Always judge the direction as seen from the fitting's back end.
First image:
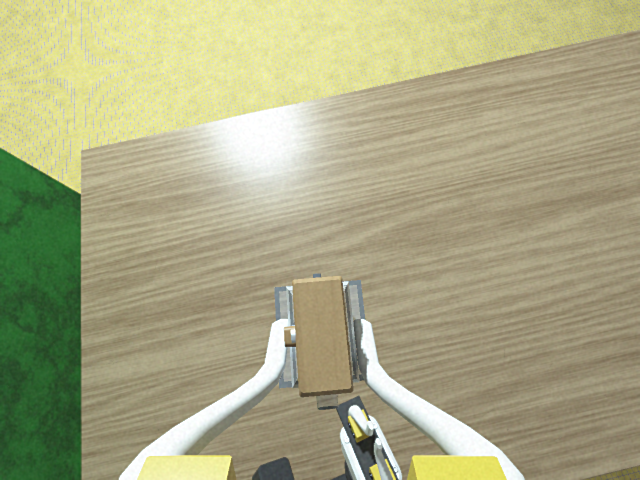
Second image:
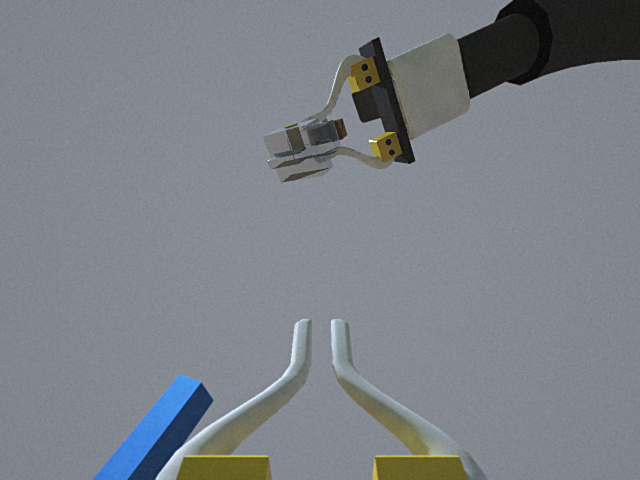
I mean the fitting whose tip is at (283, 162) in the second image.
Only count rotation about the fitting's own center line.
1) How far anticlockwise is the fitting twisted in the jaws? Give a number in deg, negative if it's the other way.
5

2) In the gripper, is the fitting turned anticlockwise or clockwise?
anticlockwise
